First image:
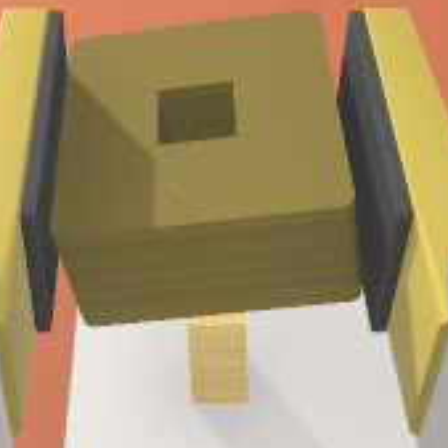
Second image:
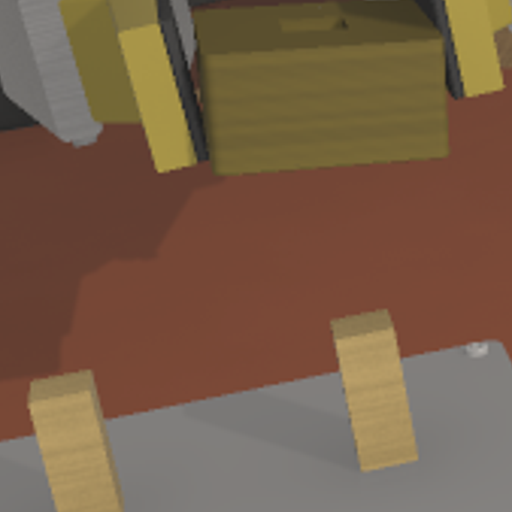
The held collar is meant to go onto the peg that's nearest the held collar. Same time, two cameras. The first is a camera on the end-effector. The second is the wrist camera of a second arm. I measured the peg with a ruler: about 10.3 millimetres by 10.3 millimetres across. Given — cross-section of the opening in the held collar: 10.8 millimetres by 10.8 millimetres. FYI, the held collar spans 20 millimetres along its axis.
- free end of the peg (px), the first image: x=216, y=298
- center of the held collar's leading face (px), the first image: x=215, y=204
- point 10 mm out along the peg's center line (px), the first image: x=215, y=263
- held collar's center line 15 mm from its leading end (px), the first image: x=201, y=136
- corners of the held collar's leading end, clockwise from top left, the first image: x=97, y=127, x=327, y=99, x=364, y=301, x=82, y=329
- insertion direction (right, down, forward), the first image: [0.05, 0.79, 0.61]
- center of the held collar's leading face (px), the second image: x=321, y=138
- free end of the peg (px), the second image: x=361, y=324
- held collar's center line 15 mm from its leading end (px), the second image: x=315, y=52
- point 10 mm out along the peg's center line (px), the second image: x=351, y=271
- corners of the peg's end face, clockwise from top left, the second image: x=329, y=320, x=387, y=309, x=394, y=328, x=335, y=340
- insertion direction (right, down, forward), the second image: [0.13, 0.92, 0.37]
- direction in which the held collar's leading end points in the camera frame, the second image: [0.02, 0.94, 0.35]
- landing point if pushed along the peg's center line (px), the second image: x=355, y=313
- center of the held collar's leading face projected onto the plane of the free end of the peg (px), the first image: x=219, y=328

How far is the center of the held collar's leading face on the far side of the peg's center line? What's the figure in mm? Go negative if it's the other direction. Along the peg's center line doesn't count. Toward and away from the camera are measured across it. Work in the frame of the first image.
-6.1

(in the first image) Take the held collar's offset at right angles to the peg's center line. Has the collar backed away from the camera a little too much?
No

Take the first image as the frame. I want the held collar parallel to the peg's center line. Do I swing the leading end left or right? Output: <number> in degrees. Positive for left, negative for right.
7
